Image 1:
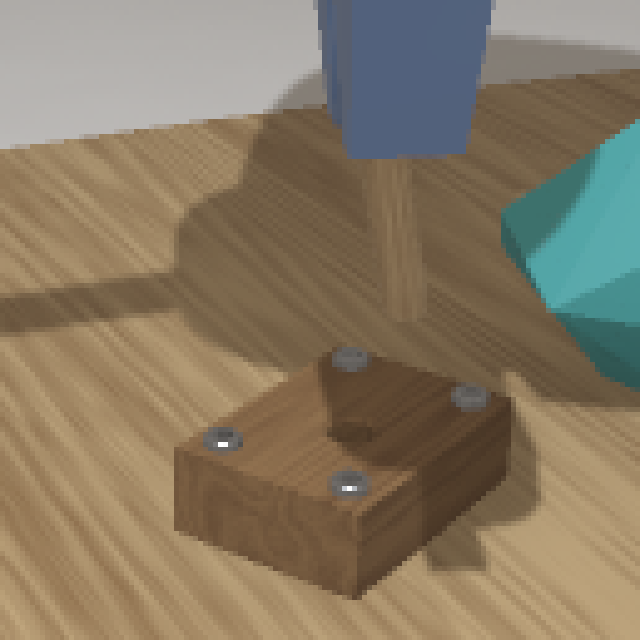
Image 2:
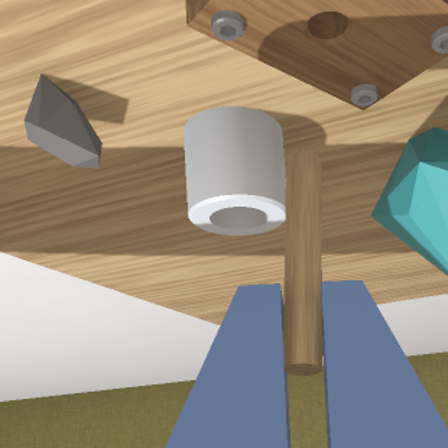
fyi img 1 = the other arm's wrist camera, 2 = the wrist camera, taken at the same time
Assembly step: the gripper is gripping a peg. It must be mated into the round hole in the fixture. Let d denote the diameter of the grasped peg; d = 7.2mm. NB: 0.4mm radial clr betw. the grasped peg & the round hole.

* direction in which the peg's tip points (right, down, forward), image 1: [0.21, 0.82, 0.53]
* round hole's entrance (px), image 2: (328, 29)

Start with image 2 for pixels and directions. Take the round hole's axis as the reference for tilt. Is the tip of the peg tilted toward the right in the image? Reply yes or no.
yes
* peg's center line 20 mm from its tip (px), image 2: (303, 239)
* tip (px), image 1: (406, 320)
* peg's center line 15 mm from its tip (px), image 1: (394, 232)

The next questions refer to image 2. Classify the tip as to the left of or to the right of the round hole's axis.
left

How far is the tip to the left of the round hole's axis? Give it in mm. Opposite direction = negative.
+6.8
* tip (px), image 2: (303, 152)

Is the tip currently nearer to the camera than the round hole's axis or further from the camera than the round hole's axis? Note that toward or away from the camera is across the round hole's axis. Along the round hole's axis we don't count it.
further

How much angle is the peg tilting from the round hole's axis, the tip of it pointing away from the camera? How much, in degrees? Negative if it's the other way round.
+11

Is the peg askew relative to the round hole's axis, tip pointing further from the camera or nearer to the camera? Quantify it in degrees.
11 deg further
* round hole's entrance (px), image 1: (351, 429)
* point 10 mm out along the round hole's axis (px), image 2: (332, 76)
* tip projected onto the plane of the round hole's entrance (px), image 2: (296, 52)
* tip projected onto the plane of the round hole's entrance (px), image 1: (398, 447)
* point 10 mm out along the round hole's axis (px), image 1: (354, 372)

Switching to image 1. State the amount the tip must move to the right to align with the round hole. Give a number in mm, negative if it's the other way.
-7.6

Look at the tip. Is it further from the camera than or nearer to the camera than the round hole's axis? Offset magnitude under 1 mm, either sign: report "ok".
nearer

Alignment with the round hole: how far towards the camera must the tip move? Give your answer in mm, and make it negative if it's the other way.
-5.2

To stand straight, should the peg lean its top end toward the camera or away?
away

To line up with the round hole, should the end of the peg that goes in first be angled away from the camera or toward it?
toward
